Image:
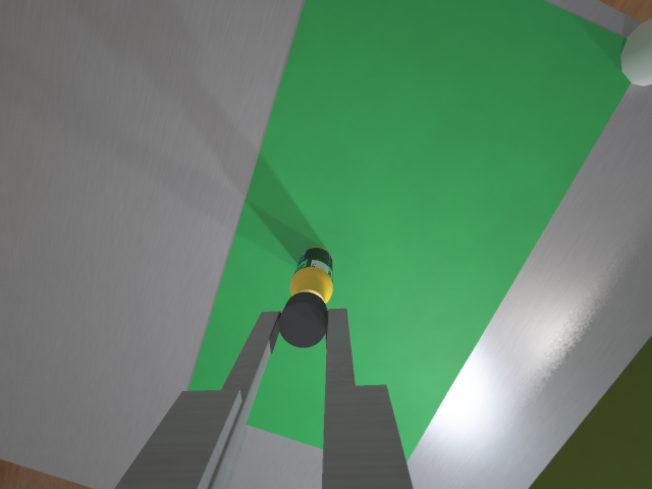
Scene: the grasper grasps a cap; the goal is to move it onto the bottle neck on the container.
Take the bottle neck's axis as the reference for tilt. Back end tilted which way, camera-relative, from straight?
Toward the camera.

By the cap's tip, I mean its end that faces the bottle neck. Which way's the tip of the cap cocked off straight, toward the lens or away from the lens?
Away
